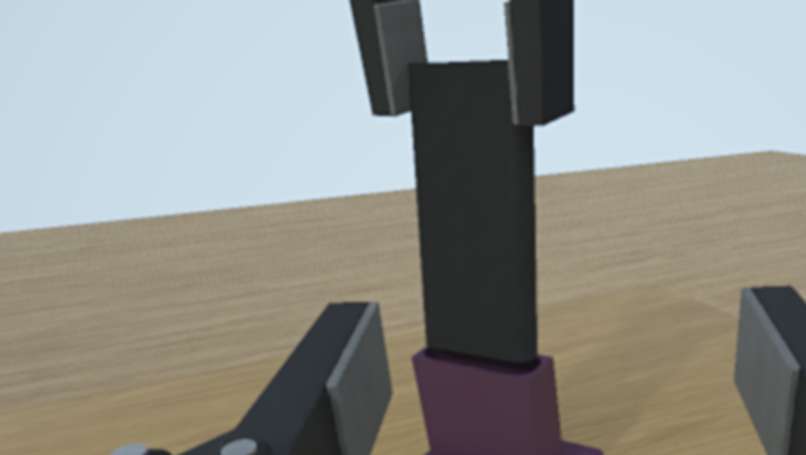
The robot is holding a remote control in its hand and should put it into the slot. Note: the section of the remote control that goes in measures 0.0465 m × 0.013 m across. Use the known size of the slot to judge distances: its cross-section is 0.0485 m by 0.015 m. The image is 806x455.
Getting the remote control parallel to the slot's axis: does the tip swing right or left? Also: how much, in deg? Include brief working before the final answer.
Tip at (480, 349)
50 mm back along its center line: (474, 213)
If it were straight, that would be at (460, 219)
The difference has a component of 15.0 px right
At about 2.9 px/mm, that's 15.0 / 2.9 = 5.2 mm
Its tail end leans asin(5.2 / 50) = 6° that way, so its tip points left
Answer: 6 deg right
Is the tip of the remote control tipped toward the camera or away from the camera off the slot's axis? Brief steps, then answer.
If it were straight, the remote control would be seen about 63° from end-on
It's seen about 72° from end-on
Its tail end leans 72 - 63 = 9° away from the camera, so its tip points toward the camera
Answer: Toward
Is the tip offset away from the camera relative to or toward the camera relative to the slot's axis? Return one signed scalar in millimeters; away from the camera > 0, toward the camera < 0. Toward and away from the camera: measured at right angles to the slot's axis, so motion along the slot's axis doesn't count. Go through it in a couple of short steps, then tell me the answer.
Tip at (480, 349), slot at (481, 356)
Gap along the axis ≈ 2.0 mm
Pushed straight in, it lands at (481, 353)
Its miss has a component of 3.1 px away from the camera
Scale that way ≈ 1.24 px/mm
Offset = 3.1 / 1.24 = 2.5 mm
Answer: 2.5
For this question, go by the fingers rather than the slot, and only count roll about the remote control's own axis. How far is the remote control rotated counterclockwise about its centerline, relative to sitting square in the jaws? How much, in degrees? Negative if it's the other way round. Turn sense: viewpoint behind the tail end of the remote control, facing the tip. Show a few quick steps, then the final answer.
Across its tip, its midline runs from (430, 340) to (534, 358)
Square in the fingers, that would run from (430, 340) to (534, 358)
So it's rolled about 0°
Answer: 0
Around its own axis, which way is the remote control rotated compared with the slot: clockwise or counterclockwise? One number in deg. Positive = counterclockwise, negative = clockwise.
0
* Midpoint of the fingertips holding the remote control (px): (470, 113)
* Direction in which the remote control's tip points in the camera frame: [0.01, 0.95, 0.32]
